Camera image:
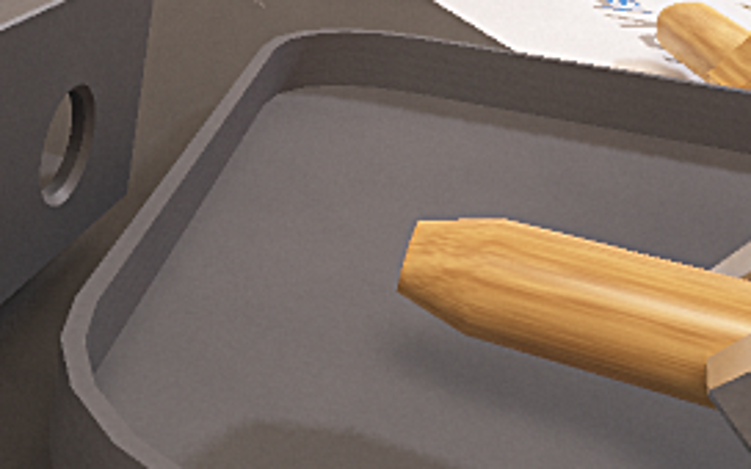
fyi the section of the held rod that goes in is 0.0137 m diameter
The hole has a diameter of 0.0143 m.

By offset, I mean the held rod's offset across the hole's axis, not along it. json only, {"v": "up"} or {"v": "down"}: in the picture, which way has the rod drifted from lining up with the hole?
{"v": "down"}
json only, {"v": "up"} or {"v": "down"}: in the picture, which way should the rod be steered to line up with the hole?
{"v": "up"}
